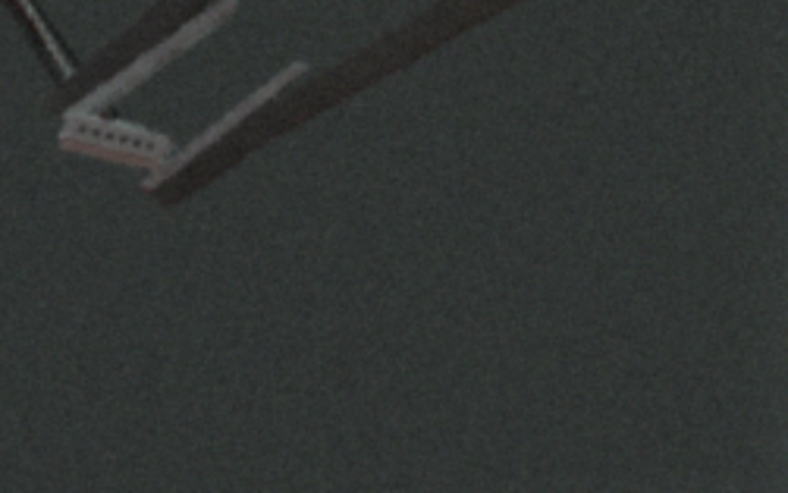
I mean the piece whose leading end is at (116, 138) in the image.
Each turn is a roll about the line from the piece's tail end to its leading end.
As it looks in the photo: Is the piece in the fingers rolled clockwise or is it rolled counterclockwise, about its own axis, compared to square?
counterclockwise
